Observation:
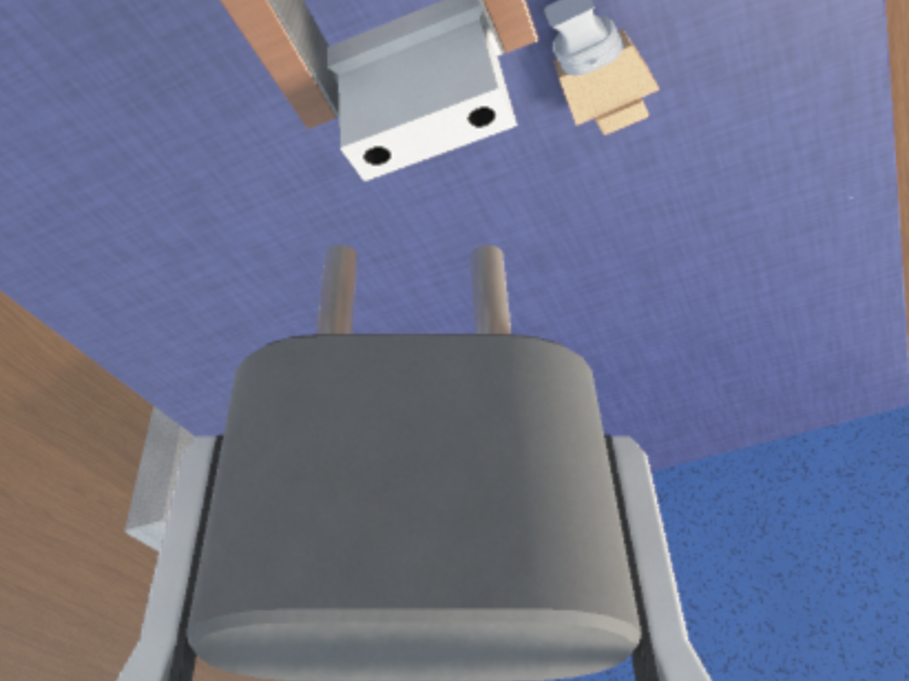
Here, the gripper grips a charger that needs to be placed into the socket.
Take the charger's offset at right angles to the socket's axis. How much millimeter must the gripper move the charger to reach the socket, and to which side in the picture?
5 mm to the right

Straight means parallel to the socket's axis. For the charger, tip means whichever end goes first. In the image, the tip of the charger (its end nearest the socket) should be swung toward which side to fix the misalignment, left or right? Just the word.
left

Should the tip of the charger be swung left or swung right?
It should be swung left.

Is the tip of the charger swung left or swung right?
It's swung right.

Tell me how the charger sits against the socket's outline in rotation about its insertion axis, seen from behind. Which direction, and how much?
Clockwise, 23 degrees

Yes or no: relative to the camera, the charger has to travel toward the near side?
No
